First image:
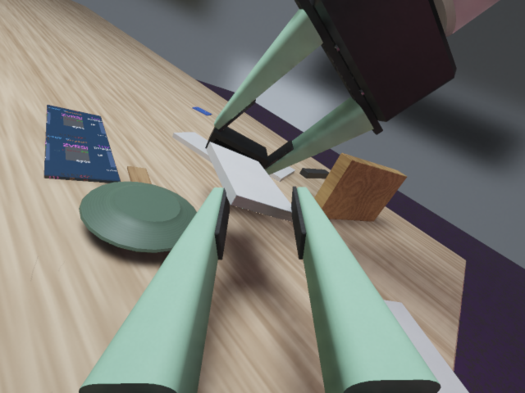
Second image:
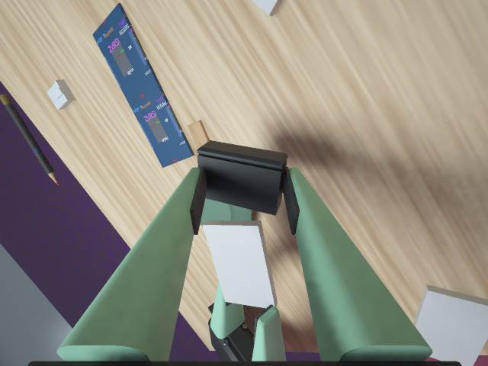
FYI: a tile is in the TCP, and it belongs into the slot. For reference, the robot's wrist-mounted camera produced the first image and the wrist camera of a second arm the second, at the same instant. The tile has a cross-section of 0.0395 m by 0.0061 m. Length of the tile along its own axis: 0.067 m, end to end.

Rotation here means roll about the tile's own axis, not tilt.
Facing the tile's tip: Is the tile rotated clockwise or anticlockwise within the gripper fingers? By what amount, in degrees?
Anticlockwise, 31°
